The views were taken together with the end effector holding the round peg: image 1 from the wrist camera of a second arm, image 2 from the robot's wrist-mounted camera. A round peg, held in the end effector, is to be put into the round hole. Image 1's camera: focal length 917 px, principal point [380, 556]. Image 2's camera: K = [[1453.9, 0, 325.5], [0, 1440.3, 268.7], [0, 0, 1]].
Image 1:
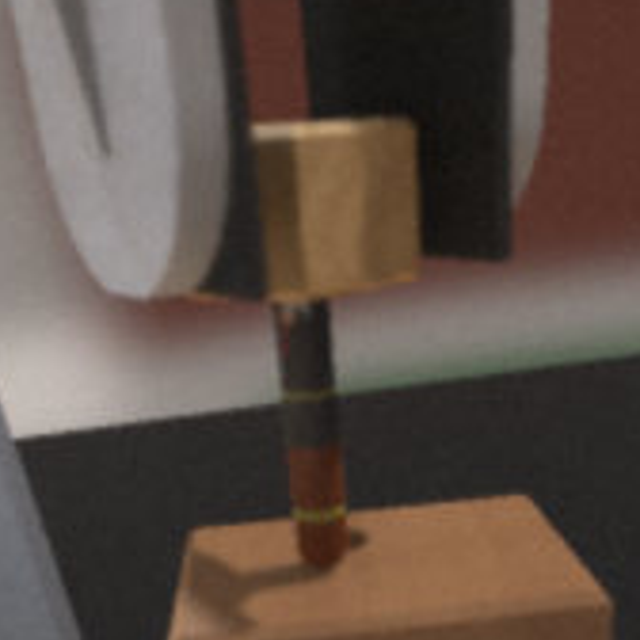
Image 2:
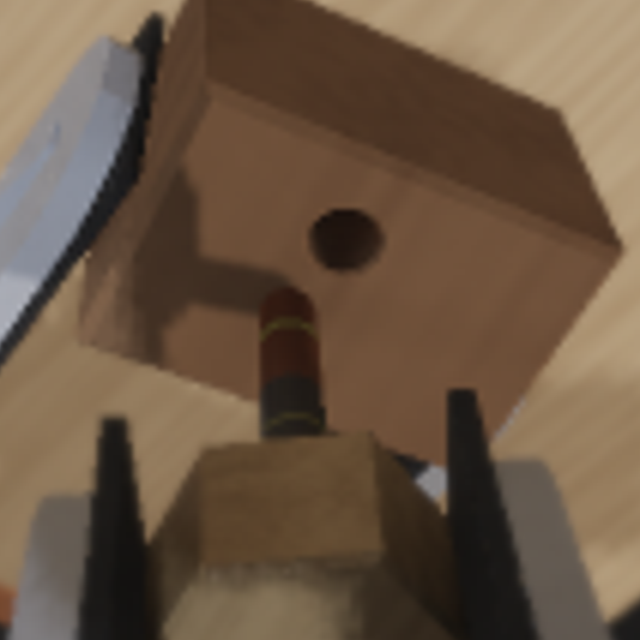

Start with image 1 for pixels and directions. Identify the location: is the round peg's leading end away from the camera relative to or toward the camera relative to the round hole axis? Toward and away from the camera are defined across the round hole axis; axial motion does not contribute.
Toward
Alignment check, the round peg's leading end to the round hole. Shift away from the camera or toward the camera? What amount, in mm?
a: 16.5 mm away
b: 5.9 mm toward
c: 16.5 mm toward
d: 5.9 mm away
d
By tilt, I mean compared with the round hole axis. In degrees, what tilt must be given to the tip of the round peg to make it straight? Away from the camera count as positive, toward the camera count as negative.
-3°
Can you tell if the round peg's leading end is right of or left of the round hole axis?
Left
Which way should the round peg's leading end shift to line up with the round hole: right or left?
Right
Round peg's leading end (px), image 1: [324, 566]
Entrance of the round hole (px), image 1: [338, 539]
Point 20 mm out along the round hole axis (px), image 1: [317, 306]
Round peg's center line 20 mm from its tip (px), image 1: [302, 319]
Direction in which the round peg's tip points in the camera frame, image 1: [0.05, 0.90, 0.44]
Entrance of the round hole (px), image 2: [344, 242]
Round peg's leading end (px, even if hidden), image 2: [286, 299]
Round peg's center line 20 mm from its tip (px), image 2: [296, 497]
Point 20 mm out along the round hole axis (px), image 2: [371, 422]
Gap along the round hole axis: 0.2 mm
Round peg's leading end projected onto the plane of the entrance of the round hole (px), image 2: [286, 298]
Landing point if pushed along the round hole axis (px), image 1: [324, 568]
